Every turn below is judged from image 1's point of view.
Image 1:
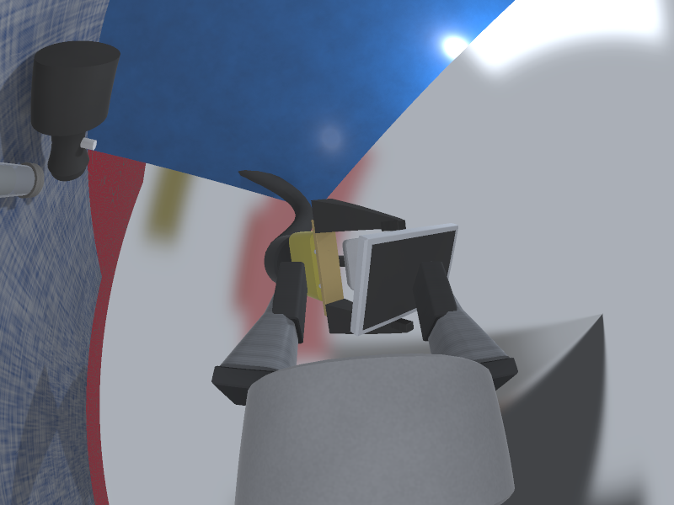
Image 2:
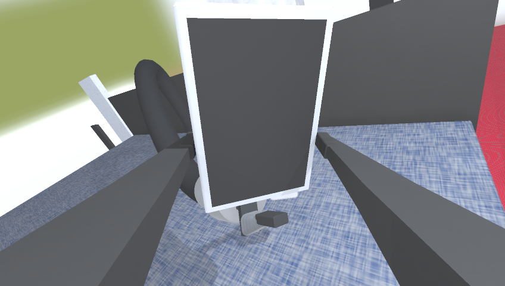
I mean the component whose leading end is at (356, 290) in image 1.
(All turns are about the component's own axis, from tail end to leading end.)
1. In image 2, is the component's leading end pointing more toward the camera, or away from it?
away
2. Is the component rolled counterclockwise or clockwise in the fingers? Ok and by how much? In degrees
clockwise, 16°
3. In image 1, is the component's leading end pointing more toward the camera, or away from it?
toward
